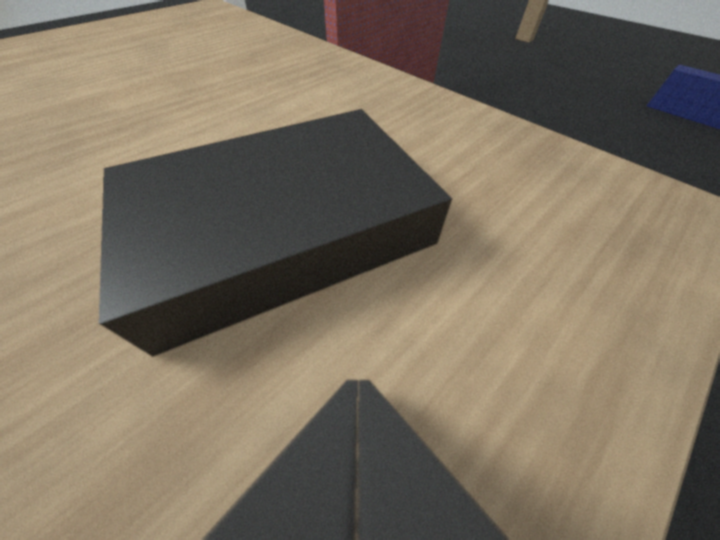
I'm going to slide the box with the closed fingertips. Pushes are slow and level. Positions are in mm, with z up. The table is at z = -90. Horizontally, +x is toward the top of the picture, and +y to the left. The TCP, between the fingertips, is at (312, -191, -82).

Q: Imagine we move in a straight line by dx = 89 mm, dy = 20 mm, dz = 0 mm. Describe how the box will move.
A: It slides, and turns counterclockwise by about 20° (seen from above).

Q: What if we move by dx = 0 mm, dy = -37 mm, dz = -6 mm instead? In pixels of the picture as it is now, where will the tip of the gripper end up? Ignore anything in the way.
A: (454, 398)

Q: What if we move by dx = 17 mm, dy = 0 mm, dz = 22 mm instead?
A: (358, 326)

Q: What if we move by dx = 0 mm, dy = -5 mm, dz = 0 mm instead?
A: (372, 396)
